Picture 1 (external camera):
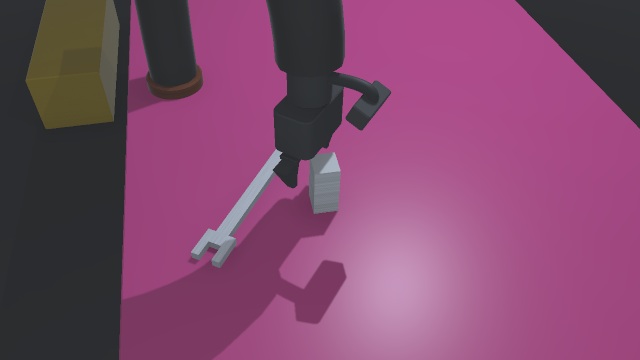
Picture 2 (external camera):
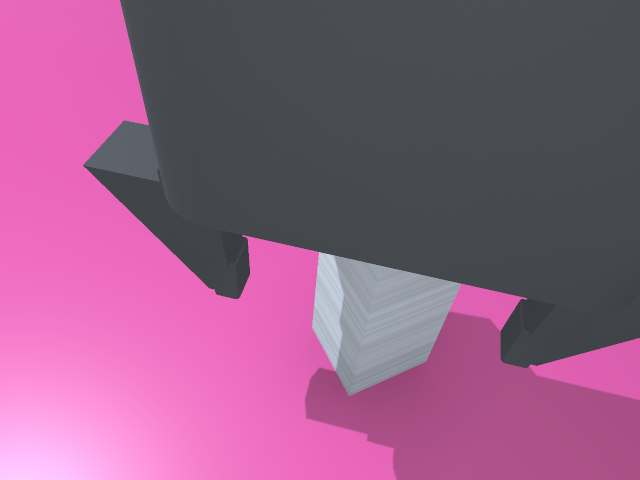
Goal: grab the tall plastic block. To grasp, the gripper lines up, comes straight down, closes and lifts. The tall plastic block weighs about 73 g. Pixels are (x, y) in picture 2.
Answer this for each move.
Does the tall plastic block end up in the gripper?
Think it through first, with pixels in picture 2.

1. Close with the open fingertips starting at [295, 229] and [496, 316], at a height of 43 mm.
Way in: clear.
The fingers overlap it by 29 mm from their tips.
Width at the pads: 43 mm
Once gripped, the pads press on it about 10° from head-on.
Weight: about 73 g
Center of mass: [381, 291], 6 mm horizontally from the middle of where it's gripped
The pads can hold that.
Answer: Yes.
